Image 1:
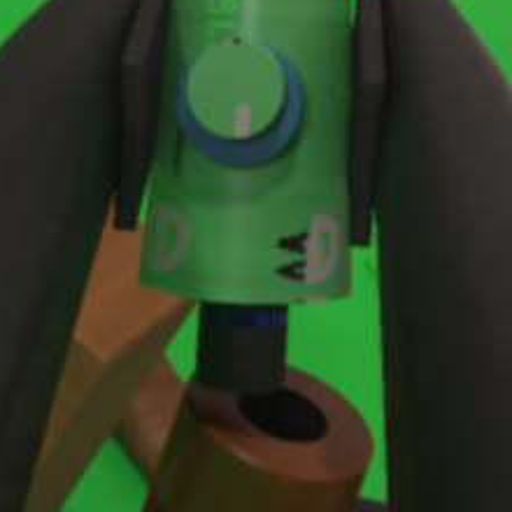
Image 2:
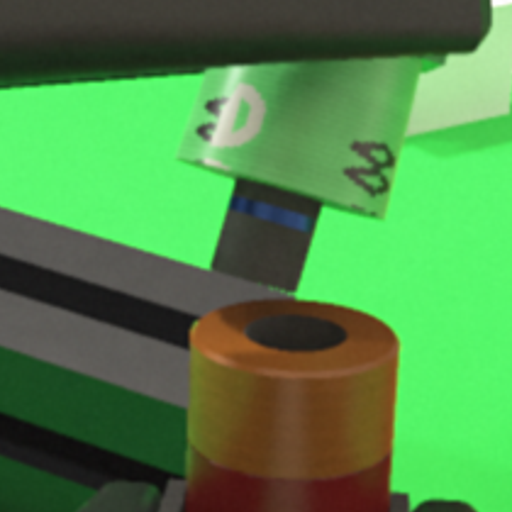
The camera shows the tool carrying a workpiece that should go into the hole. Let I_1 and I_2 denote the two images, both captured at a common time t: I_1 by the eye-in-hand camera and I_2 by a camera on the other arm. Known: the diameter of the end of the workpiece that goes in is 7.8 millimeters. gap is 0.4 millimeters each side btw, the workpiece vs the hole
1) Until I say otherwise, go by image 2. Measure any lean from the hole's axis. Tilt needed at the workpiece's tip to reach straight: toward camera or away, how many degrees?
Away, 19°

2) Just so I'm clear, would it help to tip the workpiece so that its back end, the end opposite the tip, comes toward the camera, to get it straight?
Yes

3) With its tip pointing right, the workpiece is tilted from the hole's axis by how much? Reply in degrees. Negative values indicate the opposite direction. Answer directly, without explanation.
-14

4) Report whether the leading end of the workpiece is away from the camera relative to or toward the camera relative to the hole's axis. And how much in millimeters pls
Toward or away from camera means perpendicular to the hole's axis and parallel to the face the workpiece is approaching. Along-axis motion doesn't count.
away, 3.9 mm

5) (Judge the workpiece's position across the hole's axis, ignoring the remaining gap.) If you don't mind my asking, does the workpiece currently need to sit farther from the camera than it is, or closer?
closer
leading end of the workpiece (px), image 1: (239, 383)
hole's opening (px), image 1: (281, 412)
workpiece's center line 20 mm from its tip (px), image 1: (253, 144)
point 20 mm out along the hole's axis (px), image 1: (355, 208)
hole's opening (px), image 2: (295, 333)
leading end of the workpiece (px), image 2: (252, 281)
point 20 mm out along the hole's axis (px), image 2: (307, 98)
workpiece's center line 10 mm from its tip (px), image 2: (286, 168)
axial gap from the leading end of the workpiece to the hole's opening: 2.9 mm
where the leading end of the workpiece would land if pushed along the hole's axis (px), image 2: (251, 314)
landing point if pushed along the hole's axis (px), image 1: (228, 413)

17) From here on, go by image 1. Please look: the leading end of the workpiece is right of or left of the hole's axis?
left

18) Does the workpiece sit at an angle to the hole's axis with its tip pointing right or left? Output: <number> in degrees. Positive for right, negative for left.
17

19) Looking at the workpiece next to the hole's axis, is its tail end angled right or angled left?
left
